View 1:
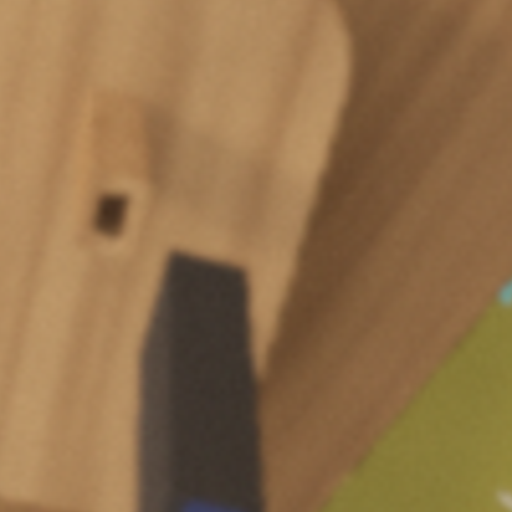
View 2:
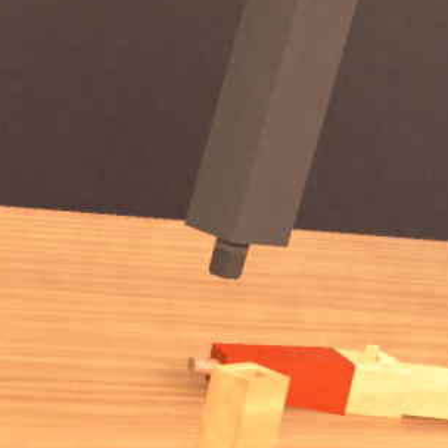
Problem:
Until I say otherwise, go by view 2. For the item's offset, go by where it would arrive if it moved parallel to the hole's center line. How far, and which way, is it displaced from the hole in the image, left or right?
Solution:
5 mm left
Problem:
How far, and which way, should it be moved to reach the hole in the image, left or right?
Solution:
5 mm right
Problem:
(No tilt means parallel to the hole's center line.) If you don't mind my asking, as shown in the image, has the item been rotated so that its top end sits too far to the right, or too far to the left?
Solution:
Its top end sits 3° too far to the right.
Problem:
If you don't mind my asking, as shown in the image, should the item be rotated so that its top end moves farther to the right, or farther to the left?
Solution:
Its top end should move 3° farther to the left.
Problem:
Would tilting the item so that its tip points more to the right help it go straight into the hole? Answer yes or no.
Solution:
yes
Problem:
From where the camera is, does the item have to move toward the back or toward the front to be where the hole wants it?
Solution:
front
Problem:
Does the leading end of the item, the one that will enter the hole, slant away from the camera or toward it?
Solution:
toward
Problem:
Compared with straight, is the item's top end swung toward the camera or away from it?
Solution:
The top end is swung away from the camera.
